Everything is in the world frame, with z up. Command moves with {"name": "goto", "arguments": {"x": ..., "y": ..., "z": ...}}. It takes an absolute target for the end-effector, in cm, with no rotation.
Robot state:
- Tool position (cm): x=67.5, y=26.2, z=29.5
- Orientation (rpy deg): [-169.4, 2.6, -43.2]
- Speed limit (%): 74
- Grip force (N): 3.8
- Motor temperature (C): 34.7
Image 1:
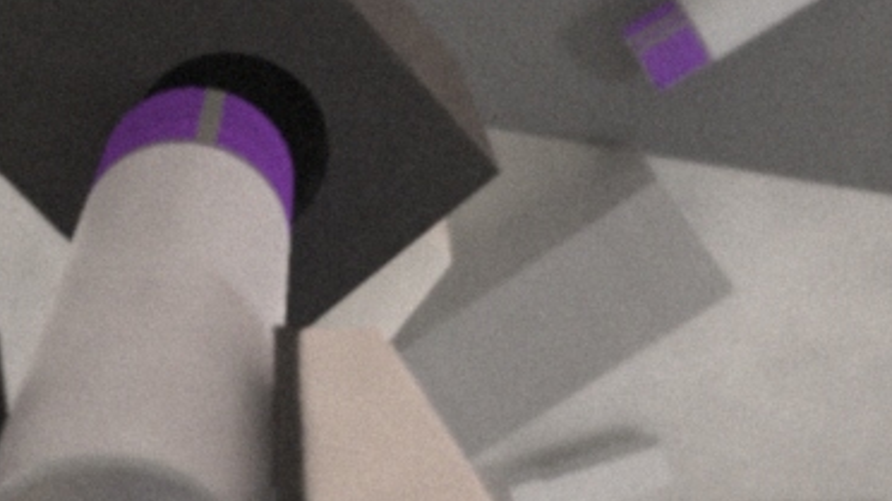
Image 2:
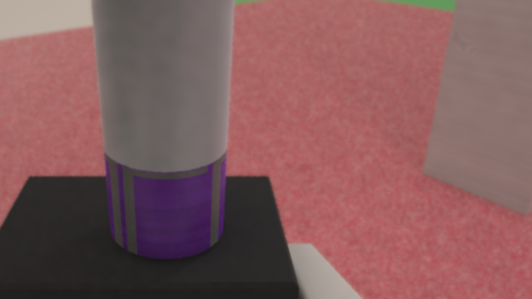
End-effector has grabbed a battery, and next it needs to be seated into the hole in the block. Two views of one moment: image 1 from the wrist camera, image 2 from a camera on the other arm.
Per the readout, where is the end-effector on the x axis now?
67.5
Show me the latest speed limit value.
74%
